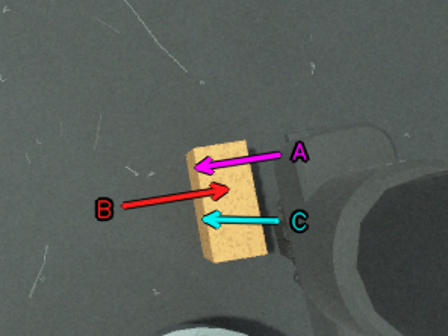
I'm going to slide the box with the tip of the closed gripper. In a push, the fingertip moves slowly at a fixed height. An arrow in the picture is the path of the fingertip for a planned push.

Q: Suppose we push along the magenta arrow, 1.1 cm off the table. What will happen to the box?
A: It slides, and turns counterclockwise by about 30° (seen from above).
